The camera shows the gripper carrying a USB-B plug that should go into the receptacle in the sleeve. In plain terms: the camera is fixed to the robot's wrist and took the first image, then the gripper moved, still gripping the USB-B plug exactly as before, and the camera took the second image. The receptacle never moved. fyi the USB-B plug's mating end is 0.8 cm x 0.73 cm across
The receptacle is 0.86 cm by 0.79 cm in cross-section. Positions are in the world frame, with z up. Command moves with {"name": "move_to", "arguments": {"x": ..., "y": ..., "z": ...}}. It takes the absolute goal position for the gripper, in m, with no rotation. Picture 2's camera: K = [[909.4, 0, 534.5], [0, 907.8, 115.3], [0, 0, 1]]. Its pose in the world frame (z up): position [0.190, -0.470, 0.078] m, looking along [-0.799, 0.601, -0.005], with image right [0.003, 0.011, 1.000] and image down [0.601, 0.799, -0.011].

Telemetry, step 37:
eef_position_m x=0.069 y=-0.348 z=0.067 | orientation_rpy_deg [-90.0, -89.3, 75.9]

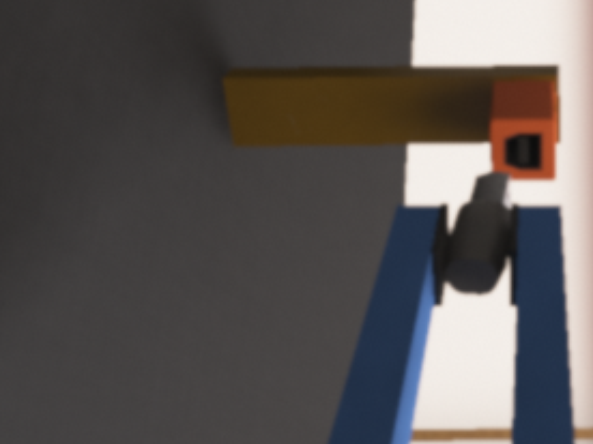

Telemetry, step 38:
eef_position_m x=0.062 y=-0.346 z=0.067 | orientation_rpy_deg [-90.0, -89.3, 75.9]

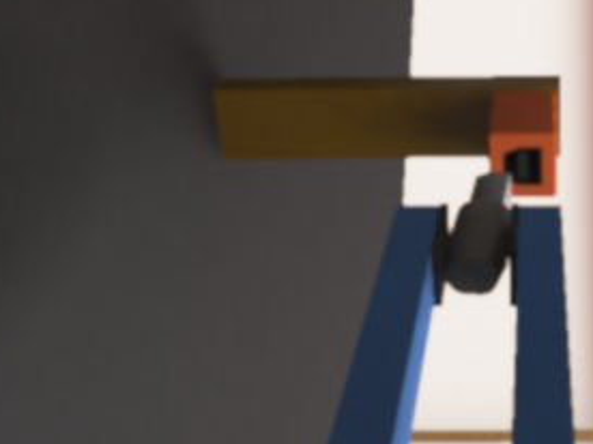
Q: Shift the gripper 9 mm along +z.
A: {"name": "move_to", "arguments": {"x": 0.062, "y": -0.346, "z": 0.076}}
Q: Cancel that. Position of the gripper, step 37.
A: x=0.069 y=-0.348 z=0.067
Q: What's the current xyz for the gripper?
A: x=0.062 y=-0.346 z=0.067
